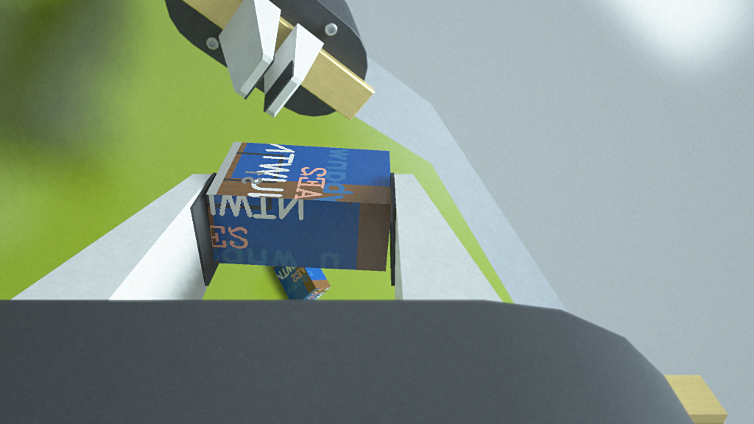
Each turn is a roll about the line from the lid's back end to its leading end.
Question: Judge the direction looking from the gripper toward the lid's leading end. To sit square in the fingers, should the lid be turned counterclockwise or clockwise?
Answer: counterclockwise
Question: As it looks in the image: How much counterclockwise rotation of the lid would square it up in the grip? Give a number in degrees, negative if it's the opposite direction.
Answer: 3.9
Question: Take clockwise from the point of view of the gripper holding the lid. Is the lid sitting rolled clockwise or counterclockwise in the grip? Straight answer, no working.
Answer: clockwise
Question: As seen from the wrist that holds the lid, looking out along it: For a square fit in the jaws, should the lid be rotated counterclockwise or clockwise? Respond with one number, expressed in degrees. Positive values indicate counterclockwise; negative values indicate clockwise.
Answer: 3.9
